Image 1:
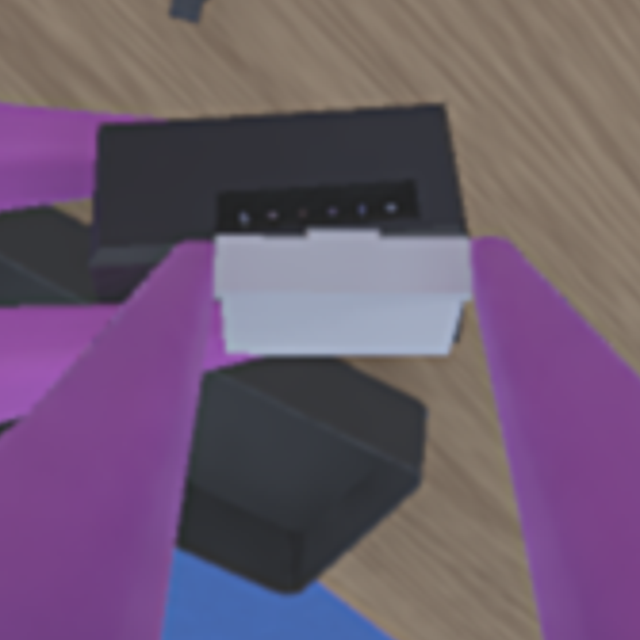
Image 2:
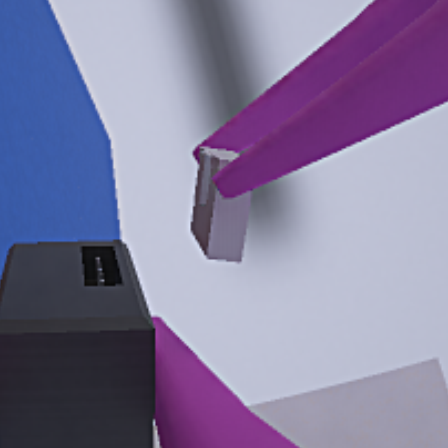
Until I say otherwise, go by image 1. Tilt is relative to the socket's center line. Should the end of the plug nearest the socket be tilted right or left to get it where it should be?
right
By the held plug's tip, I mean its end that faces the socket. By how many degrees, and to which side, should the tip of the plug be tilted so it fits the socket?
2.8° to the right
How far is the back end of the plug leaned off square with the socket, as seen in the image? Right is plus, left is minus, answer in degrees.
2.8°
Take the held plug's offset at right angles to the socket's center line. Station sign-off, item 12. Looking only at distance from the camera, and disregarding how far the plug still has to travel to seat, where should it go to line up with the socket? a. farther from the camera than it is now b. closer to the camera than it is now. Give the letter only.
a
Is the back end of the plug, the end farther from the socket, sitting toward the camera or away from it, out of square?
Toward the camera
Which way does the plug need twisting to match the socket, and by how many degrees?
Counterclockwise, 3.6°
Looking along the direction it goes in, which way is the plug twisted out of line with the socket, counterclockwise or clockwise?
It's twisted 3.6° clockwise out of line.
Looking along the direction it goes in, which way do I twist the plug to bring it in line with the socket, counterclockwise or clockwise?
Twist it 3.6° counterclockwise.
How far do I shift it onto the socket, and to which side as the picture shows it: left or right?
2.0 mm to the left
